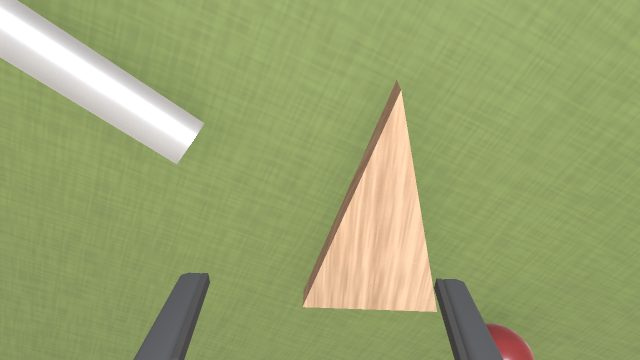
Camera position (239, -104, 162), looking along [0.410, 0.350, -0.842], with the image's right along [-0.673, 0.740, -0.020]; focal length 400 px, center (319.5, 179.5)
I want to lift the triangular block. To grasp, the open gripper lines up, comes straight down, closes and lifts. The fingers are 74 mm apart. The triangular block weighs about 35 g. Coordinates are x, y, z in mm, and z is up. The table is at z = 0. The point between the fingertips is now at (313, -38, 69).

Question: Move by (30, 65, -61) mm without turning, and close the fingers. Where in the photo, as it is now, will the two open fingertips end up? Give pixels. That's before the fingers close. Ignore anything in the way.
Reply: (306, 281) and (442, 284)

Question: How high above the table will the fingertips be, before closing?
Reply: 8 mm

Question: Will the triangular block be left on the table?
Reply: No

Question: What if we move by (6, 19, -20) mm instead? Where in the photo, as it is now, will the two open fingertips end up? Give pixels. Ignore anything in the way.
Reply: (254, 270) and (441, 274)

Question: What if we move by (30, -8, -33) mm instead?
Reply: (174, 246) and (349, 250)

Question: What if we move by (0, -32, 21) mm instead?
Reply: (86, 278) and (374, 285)

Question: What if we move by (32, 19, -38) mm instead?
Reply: (225, 270) and (386, 274)
